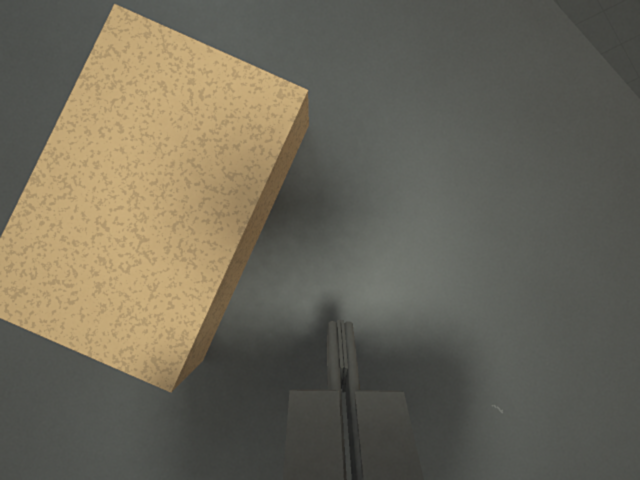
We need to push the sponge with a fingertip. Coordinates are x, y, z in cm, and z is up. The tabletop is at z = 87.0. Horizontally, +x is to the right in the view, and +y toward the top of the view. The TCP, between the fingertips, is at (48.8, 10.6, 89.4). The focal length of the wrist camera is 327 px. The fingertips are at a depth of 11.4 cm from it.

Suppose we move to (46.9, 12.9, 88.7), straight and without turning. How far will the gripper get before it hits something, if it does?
All the way

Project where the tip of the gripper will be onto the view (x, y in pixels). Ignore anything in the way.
(286, 265)

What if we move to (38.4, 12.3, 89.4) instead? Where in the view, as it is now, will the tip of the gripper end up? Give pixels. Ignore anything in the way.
(35, 284)

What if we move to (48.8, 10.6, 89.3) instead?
(339, 332)

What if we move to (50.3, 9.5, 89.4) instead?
(382, 362)

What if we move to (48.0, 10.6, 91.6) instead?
(315, 352)
